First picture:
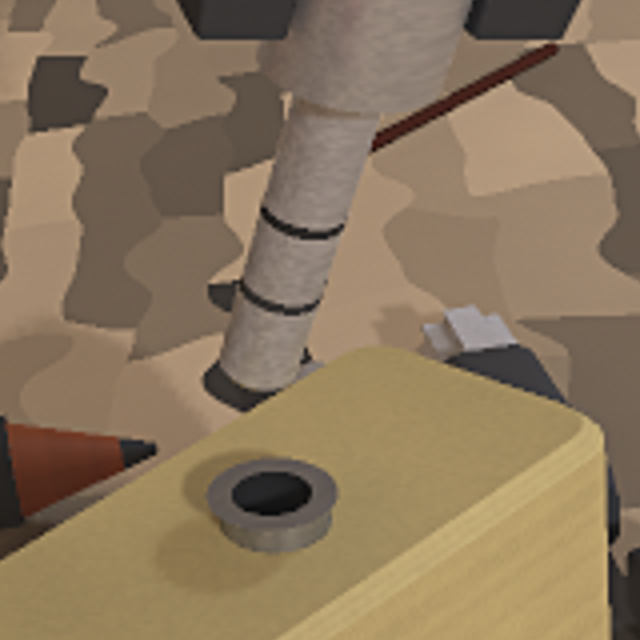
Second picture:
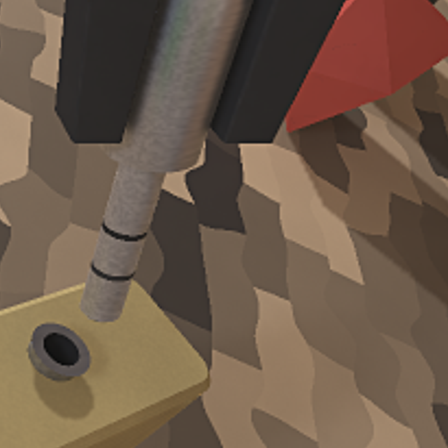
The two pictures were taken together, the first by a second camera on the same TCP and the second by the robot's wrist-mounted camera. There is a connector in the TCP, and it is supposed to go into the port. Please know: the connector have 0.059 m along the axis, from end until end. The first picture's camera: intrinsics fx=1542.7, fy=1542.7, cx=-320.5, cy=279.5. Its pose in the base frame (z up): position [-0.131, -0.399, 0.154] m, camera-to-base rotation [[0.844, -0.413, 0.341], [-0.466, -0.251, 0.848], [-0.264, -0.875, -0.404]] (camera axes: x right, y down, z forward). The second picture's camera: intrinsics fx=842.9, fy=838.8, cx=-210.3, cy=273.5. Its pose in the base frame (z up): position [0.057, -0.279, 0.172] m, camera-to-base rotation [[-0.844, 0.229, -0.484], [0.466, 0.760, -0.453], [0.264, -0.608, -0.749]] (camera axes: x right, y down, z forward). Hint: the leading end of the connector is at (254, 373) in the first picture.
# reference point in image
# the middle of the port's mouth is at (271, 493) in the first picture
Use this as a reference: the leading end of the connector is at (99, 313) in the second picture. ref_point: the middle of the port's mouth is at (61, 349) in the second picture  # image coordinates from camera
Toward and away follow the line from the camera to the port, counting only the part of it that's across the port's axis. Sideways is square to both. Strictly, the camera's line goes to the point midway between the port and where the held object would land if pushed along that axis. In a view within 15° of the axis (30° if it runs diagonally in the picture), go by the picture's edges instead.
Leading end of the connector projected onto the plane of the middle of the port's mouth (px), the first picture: (269, 487)
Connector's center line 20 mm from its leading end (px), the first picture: (313, 179)
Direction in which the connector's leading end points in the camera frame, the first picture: [0.00, 0.79, 0.61]
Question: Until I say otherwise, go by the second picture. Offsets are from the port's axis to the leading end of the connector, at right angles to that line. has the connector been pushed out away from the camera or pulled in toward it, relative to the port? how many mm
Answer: pulled in toward the camera, 0.8 mm
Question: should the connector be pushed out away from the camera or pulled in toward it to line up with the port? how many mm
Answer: pushed out away from the camera, 0.8 mm
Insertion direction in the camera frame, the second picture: [-0.26, 0.61, 0.75]
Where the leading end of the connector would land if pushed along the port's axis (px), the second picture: (61, 353)
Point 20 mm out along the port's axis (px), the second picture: (127, 278)
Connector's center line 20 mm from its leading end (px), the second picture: (130, 209)
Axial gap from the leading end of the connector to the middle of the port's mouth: 11.9 mm
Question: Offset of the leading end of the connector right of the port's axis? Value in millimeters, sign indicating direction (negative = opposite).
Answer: 0.5
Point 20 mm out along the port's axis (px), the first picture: (245, 296)
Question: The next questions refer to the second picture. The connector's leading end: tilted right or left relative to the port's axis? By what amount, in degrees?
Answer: 20 degrees right
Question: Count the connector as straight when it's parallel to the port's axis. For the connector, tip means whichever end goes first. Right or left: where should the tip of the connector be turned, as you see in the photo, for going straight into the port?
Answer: left
